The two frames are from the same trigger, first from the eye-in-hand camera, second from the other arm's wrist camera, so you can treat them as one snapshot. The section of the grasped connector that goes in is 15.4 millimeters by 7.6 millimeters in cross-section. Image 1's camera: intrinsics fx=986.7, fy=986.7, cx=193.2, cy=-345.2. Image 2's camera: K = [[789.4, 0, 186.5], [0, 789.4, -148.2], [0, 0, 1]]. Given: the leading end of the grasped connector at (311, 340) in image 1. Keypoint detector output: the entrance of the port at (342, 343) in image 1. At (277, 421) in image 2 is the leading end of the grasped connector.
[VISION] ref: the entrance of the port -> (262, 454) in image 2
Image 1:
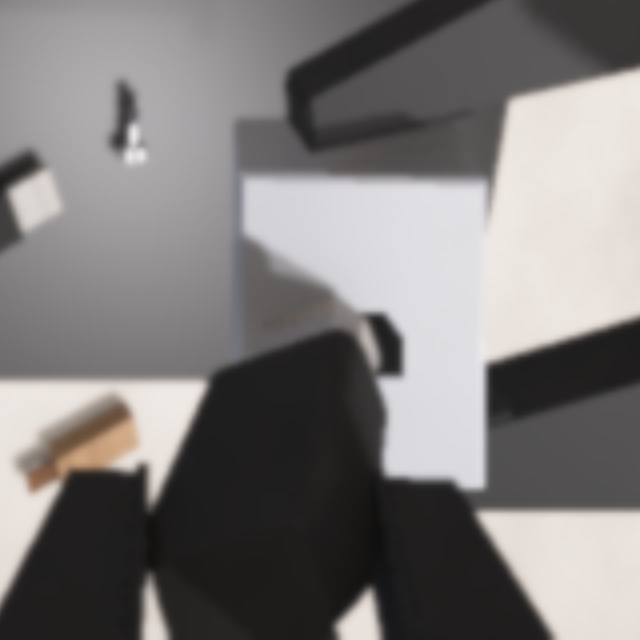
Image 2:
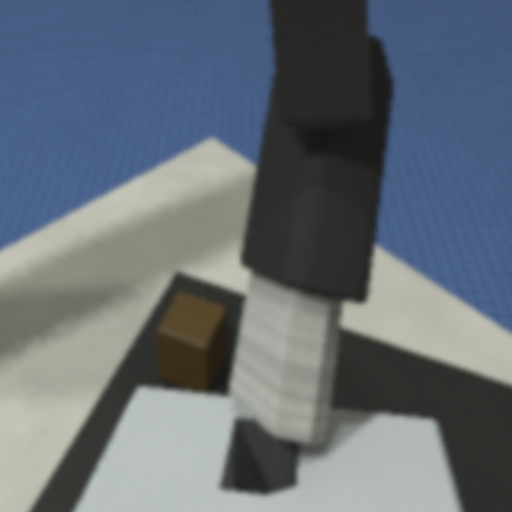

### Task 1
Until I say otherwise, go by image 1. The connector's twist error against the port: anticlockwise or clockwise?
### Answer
The twist error is anticlockwise.
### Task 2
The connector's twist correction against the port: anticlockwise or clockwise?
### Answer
The twist correction is clockwise.
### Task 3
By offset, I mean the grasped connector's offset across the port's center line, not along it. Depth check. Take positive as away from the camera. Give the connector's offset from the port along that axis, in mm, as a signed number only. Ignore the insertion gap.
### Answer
-2.3
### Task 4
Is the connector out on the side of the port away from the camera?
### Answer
No
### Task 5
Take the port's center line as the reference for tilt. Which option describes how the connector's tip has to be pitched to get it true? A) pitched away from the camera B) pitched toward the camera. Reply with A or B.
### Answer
B
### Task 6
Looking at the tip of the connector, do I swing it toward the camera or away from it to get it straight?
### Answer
Toward
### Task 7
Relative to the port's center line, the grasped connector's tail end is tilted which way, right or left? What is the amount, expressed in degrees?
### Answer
left, 11°
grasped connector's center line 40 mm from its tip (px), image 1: (257, 541)
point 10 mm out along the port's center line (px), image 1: (354, 398)
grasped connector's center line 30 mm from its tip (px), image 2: (317, 164)
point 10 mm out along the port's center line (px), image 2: (263, 359)
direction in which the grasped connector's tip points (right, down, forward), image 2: [-0.23, 0.89, -0.39]
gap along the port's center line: 0.18 cm
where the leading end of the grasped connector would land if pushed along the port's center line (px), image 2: (277, 437)
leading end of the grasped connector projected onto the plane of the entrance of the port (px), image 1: (310, 331)
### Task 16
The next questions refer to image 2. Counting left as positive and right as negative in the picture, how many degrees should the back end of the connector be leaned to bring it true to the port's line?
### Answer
10°
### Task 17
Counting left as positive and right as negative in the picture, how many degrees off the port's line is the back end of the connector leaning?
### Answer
-10°
